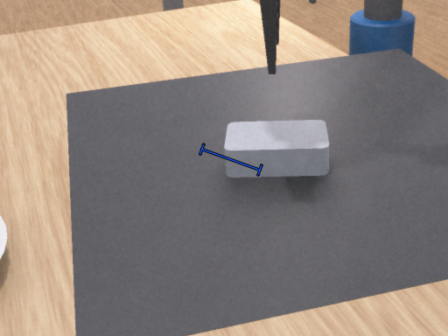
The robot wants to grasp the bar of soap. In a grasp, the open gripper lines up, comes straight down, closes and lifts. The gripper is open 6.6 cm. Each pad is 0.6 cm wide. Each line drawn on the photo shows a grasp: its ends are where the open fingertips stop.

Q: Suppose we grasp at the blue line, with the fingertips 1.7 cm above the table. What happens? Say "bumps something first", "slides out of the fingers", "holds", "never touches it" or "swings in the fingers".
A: slides out of the fingers
